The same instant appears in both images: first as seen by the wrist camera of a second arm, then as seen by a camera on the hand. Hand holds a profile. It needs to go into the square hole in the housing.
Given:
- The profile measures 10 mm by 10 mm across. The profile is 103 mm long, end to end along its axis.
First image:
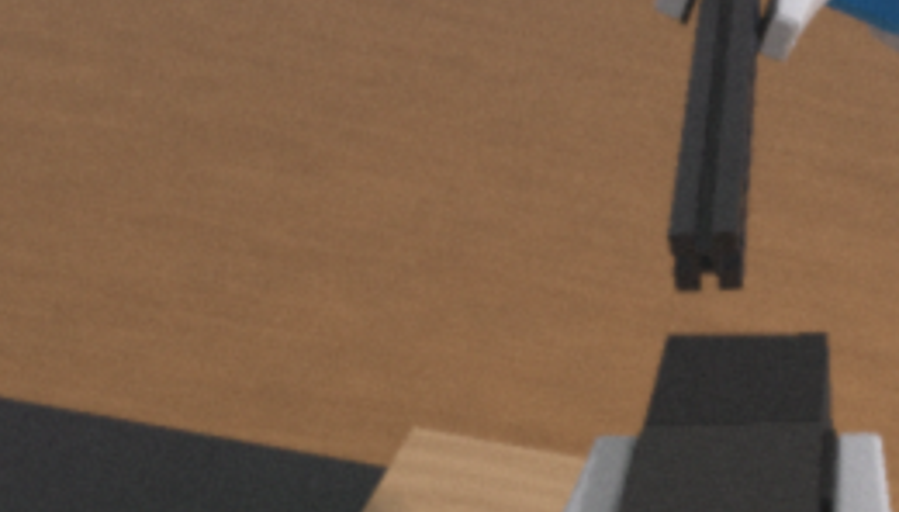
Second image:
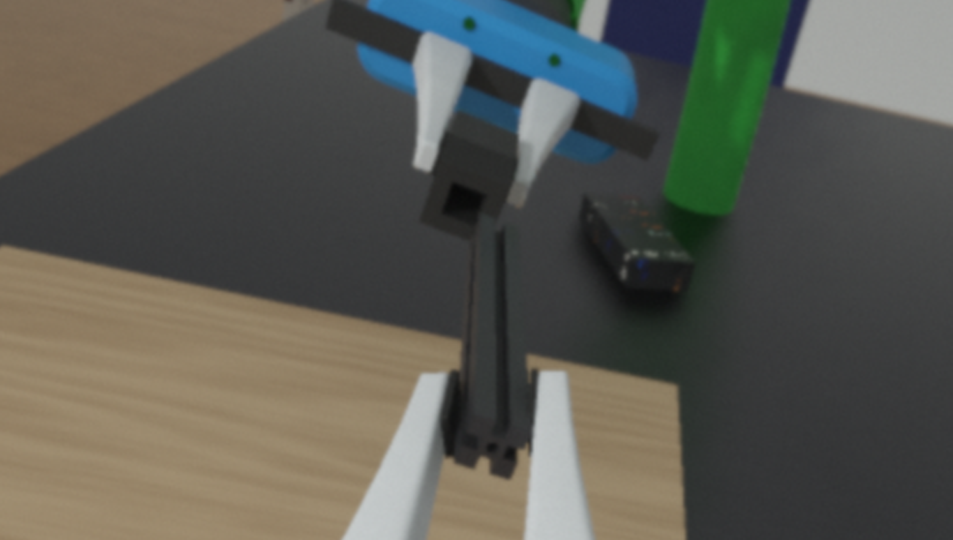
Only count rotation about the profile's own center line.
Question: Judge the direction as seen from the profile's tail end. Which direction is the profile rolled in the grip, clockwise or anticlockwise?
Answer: clockwise
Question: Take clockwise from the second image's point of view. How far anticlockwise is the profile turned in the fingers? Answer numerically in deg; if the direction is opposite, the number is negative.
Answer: -25
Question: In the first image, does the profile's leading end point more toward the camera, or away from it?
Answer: toward
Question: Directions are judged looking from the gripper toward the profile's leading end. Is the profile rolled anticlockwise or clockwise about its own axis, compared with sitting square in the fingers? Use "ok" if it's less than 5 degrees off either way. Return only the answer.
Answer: clockwise
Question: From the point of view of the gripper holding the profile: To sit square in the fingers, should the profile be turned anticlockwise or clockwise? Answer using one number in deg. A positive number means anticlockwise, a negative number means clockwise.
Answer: +25
